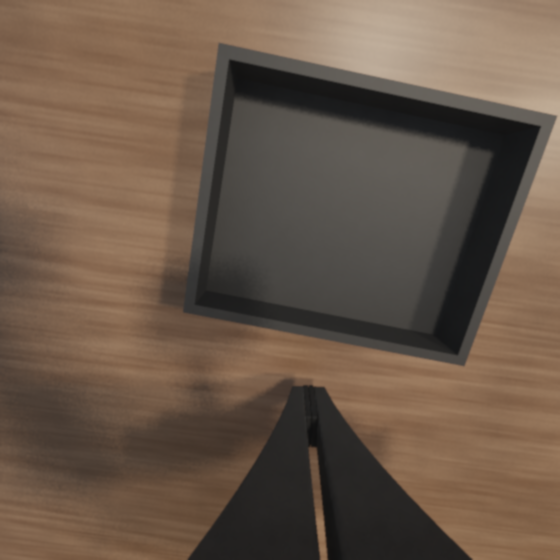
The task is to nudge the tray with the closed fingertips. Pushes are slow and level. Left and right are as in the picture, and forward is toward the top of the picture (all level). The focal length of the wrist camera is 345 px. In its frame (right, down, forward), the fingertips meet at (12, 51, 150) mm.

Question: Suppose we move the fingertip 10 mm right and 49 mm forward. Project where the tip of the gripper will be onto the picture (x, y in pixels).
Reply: (335, 289)

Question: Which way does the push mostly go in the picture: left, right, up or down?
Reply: up

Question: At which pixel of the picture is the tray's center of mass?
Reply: (347, 218)

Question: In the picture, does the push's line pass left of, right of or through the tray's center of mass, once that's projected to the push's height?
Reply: Through it

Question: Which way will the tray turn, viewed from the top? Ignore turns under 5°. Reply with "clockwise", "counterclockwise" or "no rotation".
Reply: no rotation

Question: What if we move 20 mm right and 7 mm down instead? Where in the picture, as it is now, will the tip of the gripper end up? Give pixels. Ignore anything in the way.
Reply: (350, 390)

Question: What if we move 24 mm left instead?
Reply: (251, 397)
